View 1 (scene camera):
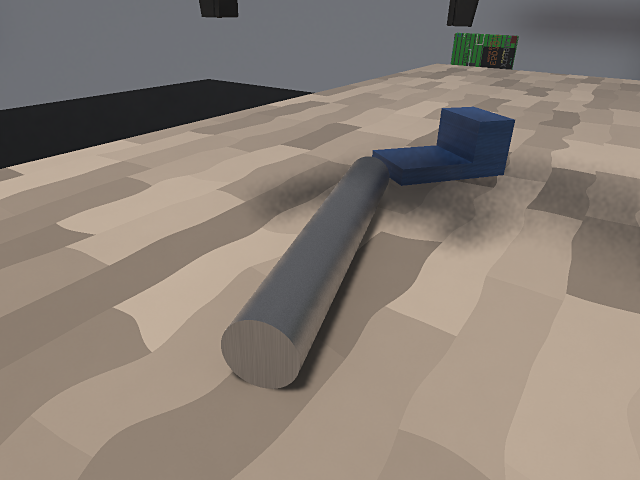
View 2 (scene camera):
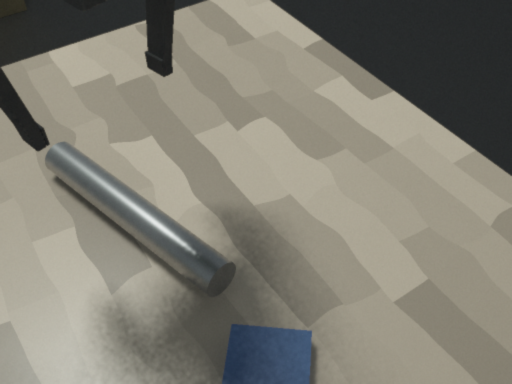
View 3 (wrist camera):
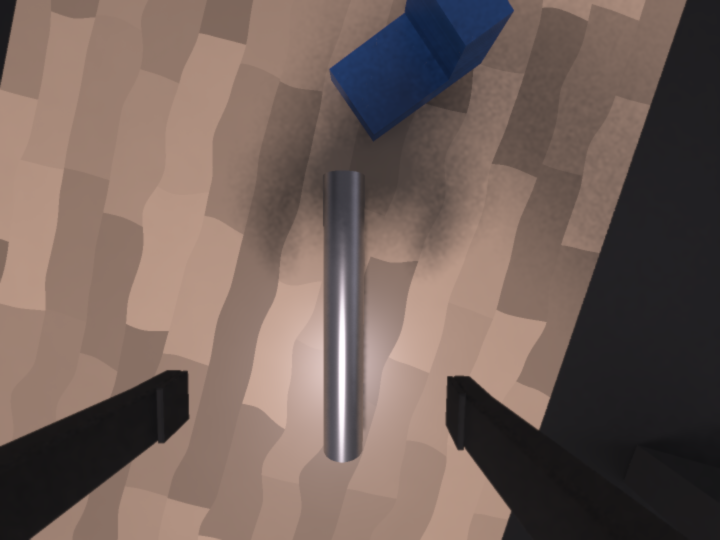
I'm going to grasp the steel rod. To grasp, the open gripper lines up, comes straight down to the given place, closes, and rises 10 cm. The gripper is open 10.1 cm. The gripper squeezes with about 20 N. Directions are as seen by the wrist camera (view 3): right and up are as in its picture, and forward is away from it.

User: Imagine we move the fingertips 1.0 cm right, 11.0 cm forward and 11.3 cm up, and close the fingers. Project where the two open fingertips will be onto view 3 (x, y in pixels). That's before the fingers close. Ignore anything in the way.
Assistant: (286, 188) and (415, 190)

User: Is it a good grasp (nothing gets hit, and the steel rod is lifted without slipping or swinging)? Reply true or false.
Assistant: false

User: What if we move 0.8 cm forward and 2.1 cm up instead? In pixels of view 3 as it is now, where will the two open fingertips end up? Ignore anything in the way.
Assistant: (201, 336) and (439, 341)

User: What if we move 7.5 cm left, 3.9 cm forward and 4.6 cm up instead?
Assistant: (92, 276) and (281, 279)
